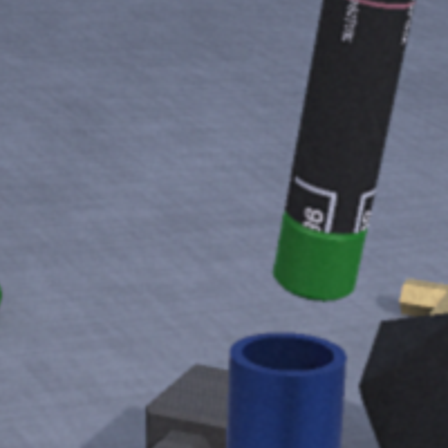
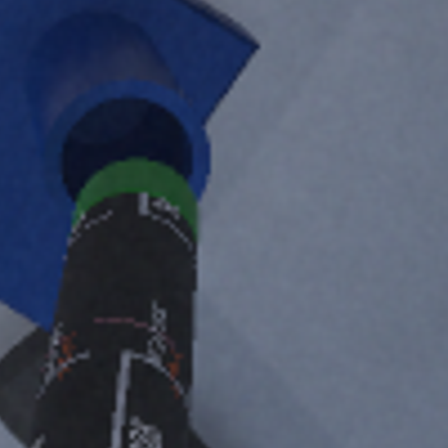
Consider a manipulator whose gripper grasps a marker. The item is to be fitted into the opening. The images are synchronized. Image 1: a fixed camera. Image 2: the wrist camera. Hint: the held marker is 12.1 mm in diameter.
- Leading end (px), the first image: x=312, y=285
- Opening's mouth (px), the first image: x=288, y=353
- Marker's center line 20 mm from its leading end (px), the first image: x=338, y=156
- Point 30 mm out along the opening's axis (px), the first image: x=297, y=153
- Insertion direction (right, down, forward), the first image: [-0.09, 0.90, 0.43]
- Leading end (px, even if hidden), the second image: x=137, y=214
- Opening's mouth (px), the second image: x=126, y=162
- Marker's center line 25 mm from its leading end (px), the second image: x=125, y=305
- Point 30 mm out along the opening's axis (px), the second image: x=153, y=228
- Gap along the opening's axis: 10.4 mm
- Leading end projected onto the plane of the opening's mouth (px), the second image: x=128, y=192
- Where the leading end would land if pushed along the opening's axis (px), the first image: x=309, y=352

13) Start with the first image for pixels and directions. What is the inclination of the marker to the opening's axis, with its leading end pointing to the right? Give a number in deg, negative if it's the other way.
-7

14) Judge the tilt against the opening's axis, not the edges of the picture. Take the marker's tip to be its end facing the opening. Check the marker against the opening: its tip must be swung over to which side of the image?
Right

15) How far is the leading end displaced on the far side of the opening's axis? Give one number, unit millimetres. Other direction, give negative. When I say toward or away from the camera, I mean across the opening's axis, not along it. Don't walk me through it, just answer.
+0.9

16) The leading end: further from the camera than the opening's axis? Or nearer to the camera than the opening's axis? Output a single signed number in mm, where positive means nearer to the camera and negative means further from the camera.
-0.9

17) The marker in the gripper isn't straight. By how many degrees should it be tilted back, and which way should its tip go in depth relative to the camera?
6°, tip toward the camera

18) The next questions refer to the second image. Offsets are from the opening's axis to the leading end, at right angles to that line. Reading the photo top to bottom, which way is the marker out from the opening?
Toward the bottom
